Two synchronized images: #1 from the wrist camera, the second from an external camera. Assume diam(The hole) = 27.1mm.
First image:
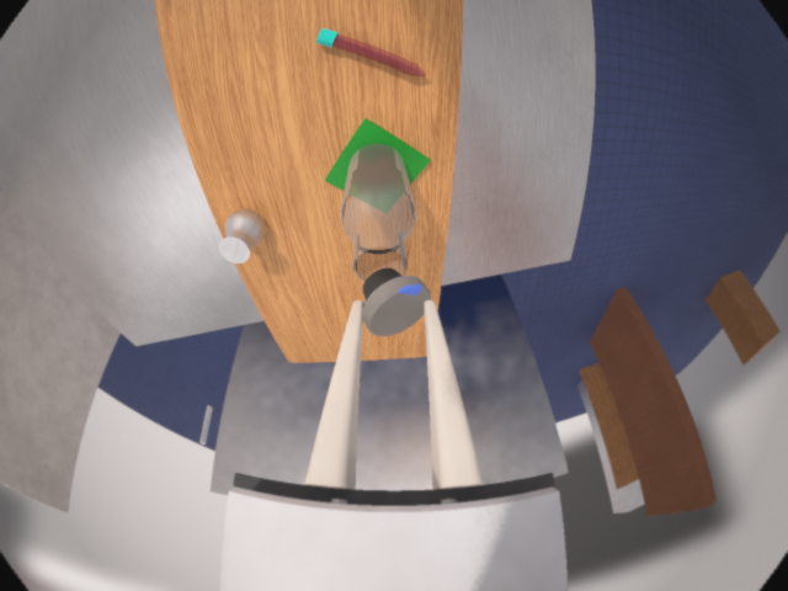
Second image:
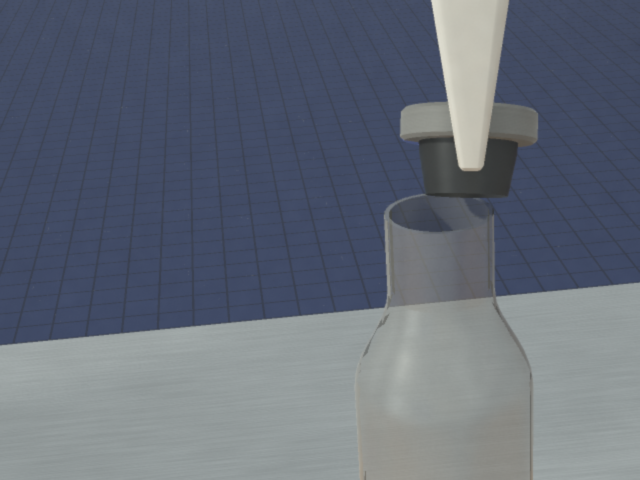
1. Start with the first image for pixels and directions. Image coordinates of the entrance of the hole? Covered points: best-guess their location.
(380, 267)
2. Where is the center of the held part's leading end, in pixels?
(380, 283)
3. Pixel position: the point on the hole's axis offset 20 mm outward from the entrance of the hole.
(381, 294)
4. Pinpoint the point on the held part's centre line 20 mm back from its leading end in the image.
(398, 309)
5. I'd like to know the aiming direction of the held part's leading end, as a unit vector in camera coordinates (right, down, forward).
[-0.47, -0.68, 0.57]
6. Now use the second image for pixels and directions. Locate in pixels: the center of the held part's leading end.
(466, 195)
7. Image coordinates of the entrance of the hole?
(438, 212)
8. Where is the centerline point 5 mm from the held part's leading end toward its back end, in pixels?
(467, 177)
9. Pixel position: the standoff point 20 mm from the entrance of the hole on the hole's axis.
(436, 142)
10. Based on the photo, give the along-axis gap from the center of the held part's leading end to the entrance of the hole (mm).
4.8 mm
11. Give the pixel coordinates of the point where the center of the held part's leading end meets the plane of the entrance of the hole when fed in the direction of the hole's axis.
(466, 212)
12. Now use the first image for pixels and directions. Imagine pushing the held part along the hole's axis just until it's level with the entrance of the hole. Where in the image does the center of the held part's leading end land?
(380, 277)
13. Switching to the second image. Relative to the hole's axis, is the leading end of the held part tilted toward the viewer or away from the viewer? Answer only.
Toward
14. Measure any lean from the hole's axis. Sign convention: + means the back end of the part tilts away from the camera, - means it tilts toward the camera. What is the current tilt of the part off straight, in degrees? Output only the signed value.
+25
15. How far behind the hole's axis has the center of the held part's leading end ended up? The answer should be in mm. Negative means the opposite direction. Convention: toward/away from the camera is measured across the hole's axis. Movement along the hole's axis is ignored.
-0.3
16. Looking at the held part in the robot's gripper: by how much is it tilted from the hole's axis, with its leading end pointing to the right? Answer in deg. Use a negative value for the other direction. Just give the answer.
-3
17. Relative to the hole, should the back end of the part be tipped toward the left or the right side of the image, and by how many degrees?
Toward the left side, 3 degrees
